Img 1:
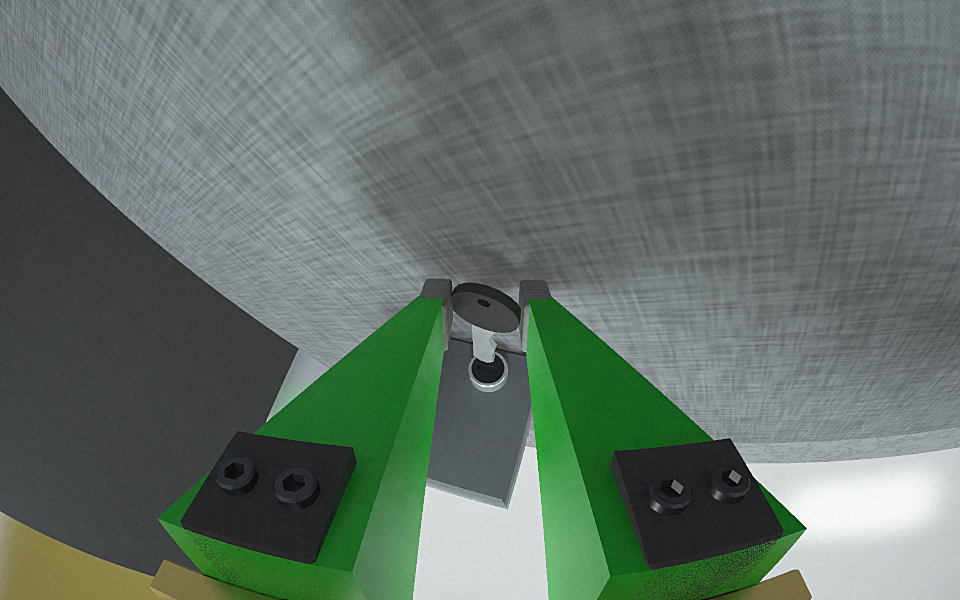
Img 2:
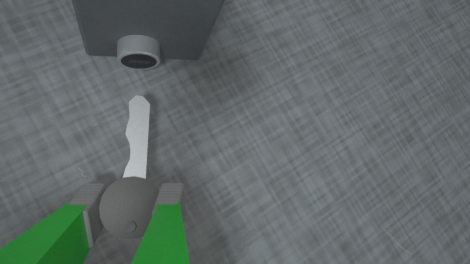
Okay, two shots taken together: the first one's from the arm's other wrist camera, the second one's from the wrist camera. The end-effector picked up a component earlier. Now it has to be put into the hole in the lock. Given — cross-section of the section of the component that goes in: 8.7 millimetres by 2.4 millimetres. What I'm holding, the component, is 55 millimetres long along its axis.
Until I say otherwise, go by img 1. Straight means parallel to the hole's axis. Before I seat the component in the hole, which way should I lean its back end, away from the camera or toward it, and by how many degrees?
Away from the camera, by 3 degrees.
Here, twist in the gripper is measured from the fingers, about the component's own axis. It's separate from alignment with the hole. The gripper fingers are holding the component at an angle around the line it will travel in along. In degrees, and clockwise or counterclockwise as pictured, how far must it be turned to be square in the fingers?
19 degrees, counterclockwise
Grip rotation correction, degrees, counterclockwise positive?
+19°
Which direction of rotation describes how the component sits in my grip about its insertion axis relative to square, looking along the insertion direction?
Clockwise
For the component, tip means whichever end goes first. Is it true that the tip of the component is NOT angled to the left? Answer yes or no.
no
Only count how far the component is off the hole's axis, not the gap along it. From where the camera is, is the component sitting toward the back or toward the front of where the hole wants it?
front
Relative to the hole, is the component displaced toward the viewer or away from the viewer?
Toward the viewer
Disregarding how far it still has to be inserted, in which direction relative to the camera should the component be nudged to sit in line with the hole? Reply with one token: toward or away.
away
